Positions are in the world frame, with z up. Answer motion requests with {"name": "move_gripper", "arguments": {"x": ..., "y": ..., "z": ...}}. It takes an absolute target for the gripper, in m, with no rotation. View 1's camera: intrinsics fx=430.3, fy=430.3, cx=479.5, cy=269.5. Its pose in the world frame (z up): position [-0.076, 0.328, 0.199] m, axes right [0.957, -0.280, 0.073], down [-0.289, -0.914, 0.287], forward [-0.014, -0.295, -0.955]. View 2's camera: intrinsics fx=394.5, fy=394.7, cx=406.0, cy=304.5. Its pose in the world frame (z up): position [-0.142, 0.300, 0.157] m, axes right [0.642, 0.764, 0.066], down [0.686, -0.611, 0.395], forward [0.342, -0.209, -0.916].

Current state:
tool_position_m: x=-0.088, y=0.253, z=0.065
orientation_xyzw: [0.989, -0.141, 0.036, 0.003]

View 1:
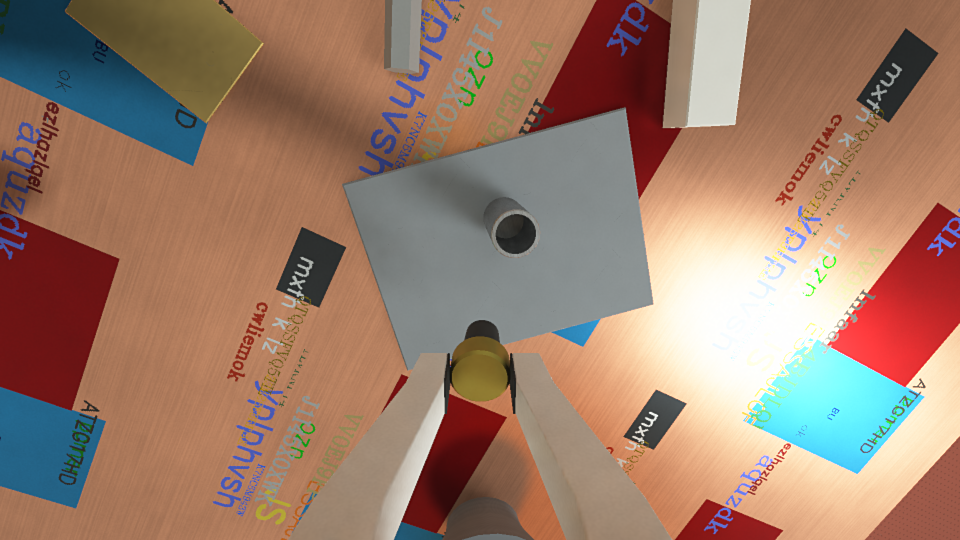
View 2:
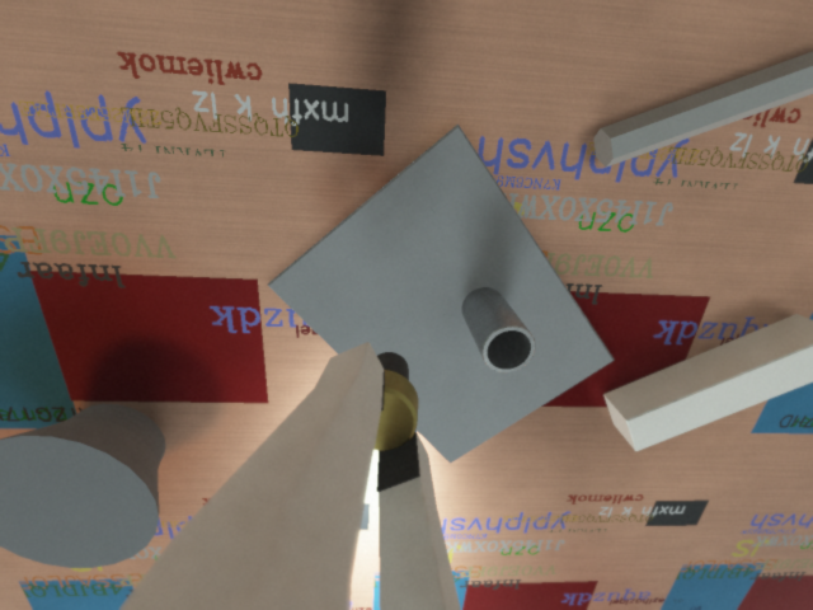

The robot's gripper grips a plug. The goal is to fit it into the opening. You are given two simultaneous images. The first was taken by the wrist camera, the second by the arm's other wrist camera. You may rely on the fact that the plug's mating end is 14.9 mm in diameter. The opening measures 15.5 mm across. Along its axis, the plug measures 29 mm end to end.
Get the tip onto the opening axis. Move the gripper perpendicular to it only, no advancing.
{"name": "move_gripper", "arguments": {"x": -0.064, "y": 0.288, "z": 0.065}}
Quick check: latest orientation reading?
[0.989, -0.141, 0.036, 0.003]
